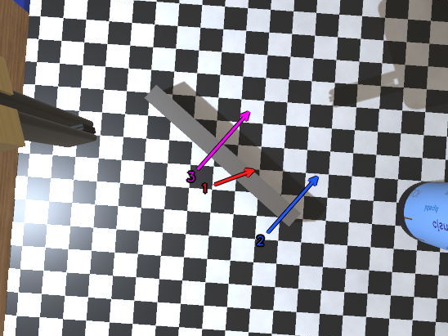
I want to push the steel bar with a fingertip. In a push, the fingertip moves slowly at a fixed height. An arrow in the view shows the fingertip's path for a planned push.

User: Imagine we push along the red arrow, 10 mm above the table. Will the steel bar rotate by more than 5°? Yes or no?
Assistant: Yes
